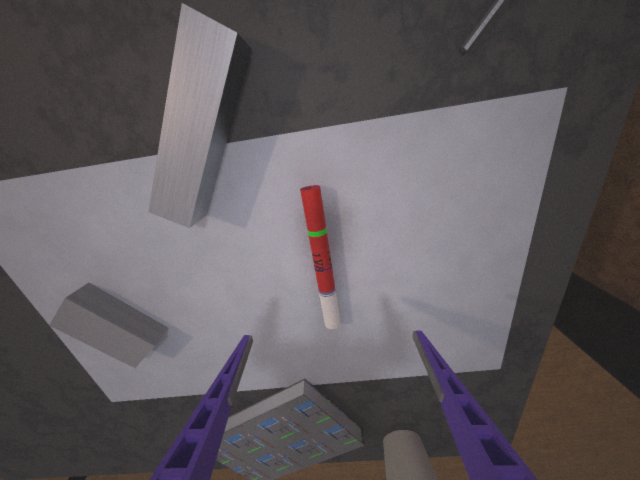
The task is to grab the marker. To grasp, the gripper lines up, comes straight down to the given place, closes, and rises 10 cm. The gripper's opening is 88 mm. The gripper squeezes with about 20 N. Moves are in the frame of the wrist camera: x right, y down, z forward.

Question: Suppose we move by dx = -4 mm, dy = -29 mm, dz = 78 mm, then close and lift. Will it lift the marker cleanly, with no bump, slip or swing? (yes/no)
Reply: no
